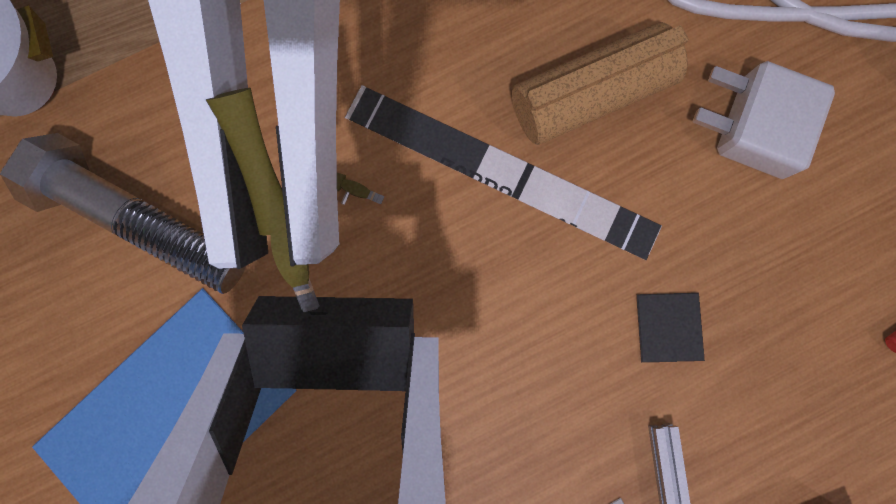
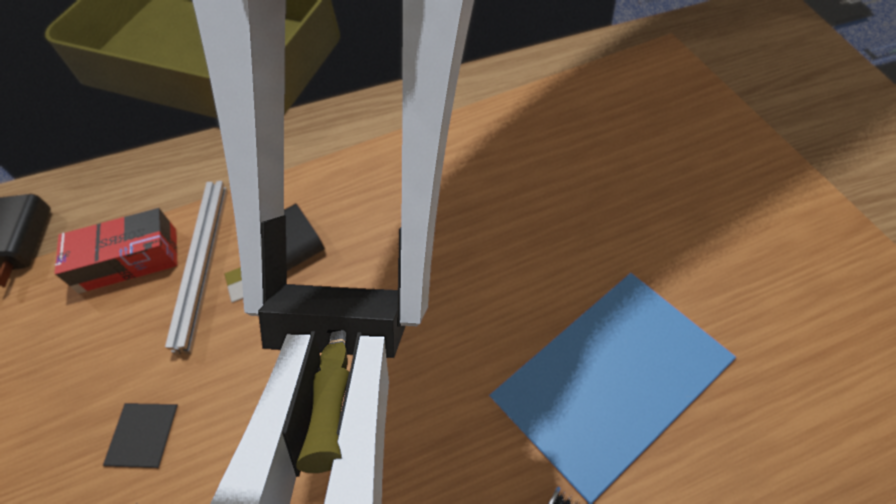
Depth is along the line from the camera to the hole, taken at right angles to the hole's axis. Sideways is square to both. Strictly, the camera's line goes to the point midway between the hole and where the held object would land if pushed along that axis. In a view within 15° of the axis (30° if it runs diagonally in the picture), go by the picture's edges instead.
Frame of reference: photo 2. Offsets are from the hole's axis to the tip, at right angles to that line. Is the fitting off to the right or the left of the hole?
It's off to the right.
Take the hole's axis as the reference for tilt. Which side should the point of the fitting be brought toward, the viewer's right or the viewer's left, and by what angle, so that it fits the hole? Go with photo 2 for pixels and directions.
The viewer's right, 10°
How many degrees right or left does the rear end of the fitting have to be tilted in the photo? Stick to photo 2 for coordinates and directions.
10° left.
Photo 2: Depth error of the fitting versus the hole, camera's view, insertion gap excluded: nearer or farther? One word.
nearer
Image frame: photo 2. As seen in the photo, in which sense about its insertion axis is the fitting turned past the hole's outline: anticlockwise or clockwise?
anticlockwise
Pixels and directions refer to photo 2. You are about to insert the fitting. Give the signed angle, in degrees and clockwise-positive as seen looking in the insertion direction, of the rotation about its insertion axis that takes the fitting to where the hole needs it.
+10°
